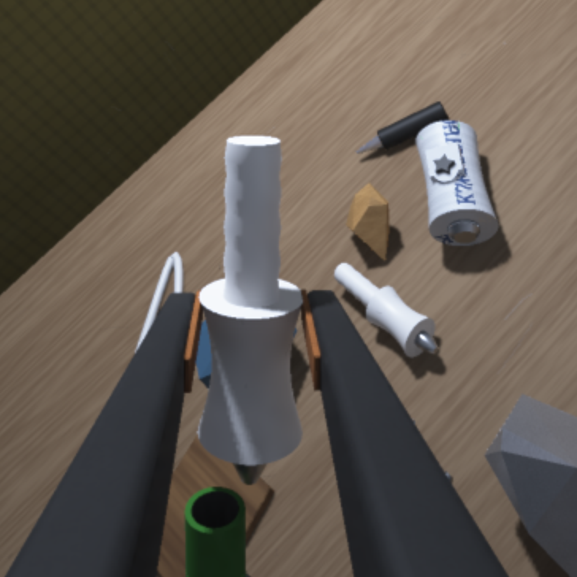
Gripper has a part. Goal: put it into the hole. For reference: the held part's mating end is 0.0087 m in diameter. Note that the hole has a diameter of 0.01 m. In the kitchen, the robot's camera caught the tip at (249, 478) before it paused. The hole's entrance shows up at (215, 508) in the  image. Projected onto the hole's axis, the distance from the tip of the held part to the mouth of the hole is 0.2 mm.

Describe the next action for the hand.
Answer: Tilt the part's tail end 2° toward the camera, pivoting on its tip. Shift the part 7 mm left and 8 mm toward the camera. Then push it straight in.

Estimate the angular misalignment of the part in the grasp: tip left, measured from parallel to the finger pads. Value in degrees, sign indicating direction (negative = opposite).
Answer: 1
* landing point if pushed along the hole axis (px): (249, 480)
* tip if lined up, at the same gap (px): (215, 507)
